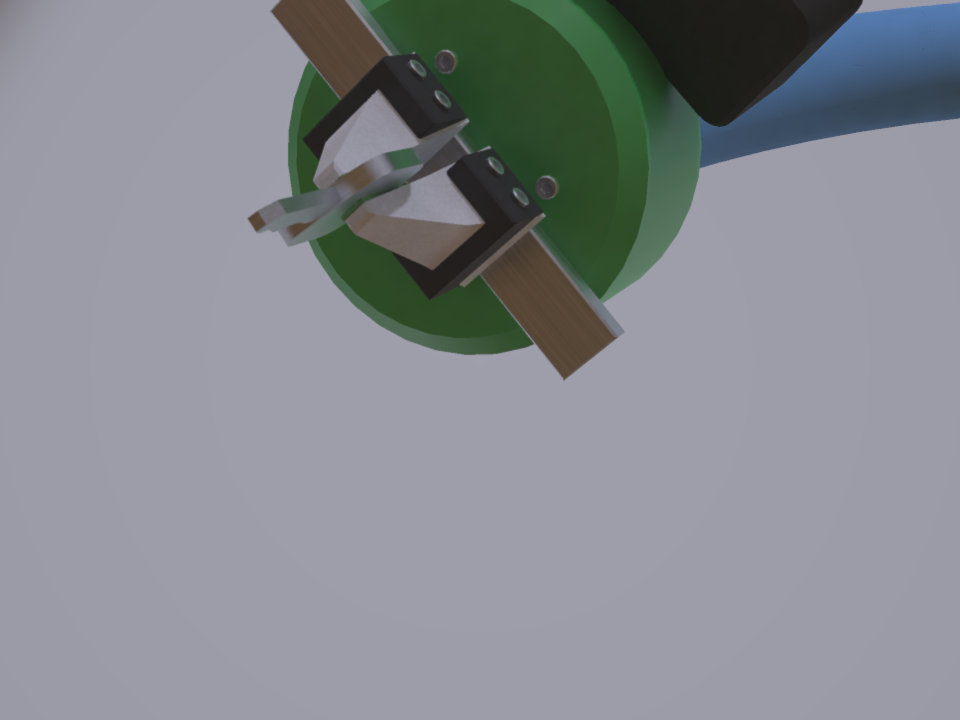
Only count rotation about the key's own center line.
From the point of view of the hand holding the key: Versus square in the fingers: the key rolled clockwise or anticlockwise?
Anticlockwise
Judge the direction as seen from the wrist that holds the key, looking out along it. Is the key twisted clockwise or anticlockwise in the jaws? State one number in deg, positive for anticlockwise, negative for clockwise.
7
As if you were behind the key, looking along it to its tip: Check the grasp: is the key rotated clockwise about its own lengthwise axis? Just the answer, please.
No
